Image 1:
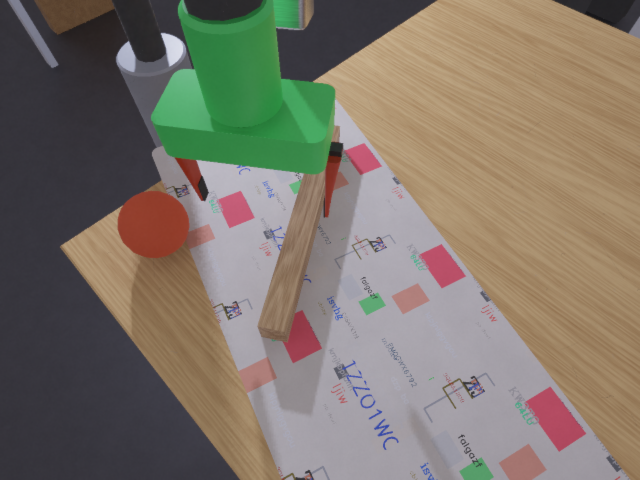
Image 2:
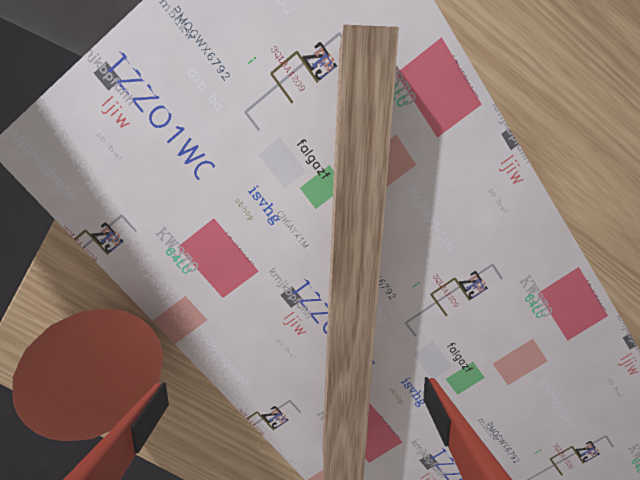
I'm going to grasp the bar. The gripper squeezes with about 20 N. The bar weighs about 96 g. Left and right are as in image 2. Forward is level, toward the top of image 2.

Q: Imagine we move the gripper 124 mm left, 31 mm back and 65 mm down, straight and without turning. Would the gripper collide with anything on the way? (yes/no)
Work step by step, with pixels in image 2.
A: Path of the gripper's tip: (296, 390) to (104, 364)
Height above the table: 68 mm to 3 mm
After 36 mm, a finger hits the ball at (111, 391).
Answer: yes

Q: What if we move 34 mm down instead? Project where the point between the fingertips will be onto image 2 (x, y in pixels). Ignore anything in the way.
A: (300, 344)

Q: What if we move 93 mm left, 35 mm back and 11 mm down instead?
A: (97, 441)
